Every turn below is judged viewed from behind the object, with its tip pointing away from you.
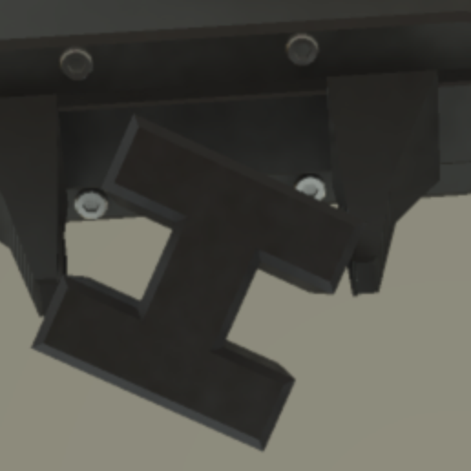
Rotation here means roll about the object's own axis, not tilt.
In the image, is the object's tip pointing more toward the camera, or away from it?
Toward
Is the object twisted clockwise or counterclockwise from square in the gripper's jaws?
Counterclockwise
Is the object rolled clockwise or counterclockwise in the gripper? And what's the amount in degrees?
Counterclockwise, 29°
